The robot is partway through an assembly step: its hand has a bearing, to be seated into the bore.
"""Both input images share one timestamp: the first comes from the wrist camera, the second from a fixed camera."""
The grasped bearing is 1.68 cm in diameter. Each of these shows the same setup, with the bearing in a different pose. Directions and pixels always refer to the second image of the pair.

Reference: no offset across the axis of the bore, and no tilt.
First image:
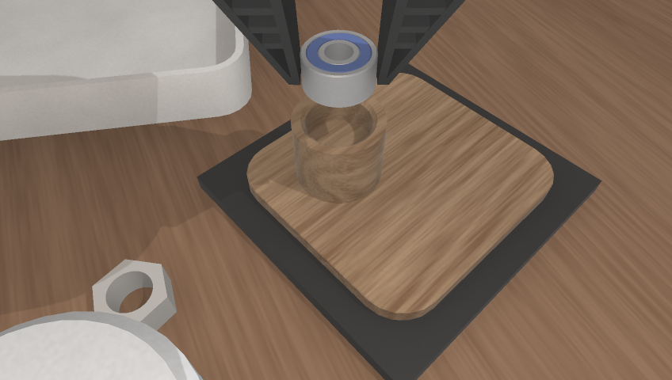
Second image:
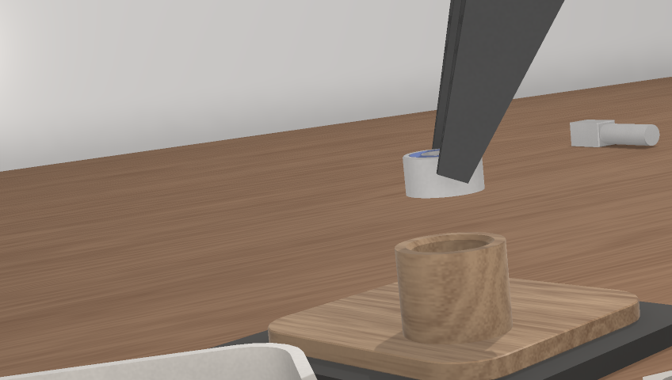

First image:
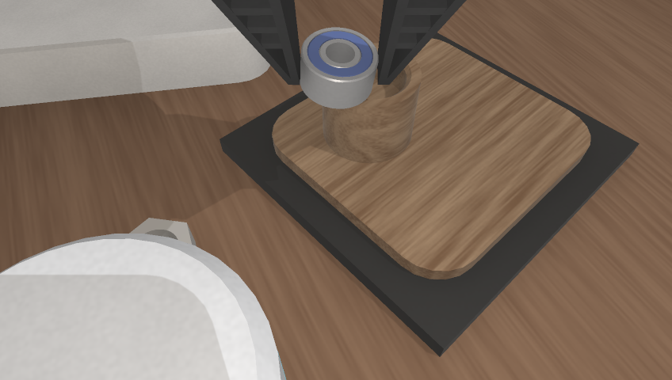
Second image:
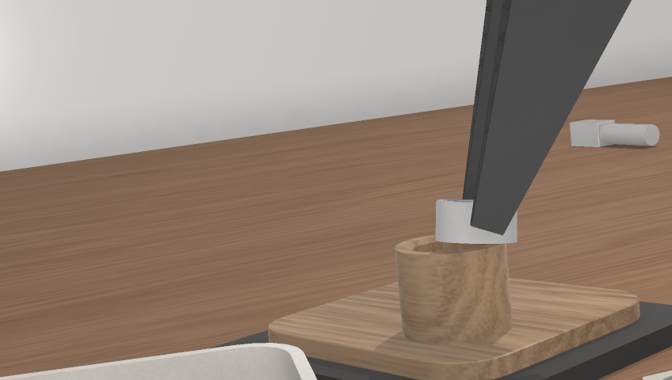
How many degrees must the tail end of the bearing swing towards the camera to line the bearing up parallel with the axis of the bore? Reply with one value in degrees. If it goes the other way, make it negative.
7
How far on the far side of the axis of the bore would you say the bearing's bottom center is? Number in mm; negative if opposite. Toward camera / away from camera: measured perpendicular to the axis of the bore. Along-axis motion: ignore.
-8
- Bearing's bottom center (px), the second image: (476, 241)
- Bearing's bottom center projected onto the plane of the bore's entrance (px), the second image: (476, 247)
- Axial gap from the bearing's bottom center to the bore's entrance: 1 mm

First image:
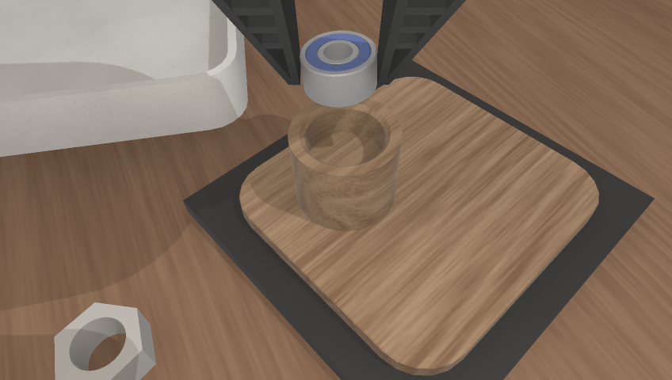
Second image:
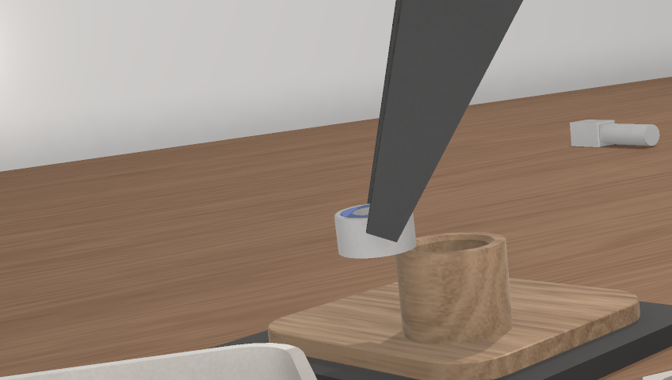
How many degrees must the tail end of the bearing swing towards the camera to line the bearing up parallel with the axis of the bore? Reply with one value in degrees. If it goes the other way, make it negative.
-2
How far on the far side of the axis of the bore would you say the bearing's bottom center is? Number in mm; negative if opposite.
-1
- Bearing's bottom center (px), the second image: (377, 248)
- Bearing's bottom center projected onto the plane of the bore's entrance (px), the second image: (377, 250)
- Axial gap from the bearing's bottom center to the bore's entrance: 1 mm
